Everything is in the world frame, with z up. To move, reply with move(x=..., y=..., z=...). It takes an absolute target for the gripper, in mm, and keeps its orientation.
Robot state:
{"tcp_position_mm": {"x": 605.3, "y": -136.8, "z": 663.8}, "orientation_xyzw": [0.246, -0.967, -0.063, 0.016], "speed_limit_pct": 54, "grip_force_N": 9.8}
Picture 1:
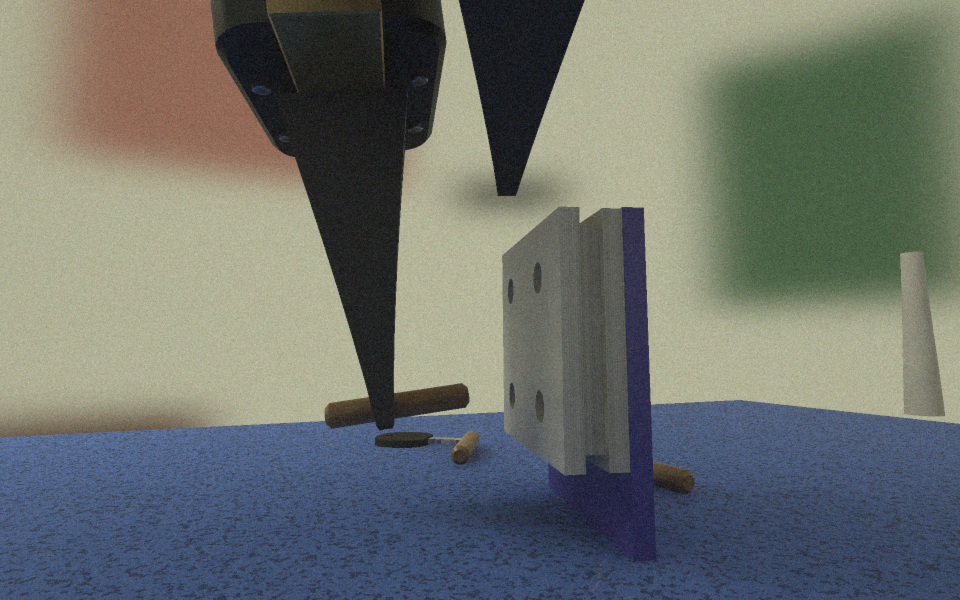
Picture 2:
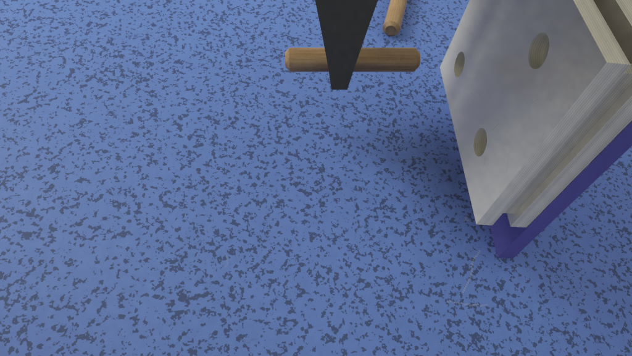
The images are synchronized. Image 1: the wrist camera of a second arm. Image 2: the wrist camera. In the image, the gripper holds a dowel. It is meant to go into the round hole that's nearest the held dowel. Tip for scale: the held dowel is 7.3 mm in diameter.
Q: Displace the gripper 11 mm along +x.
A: move(x=616.3, y=-136.8, z=663.8)
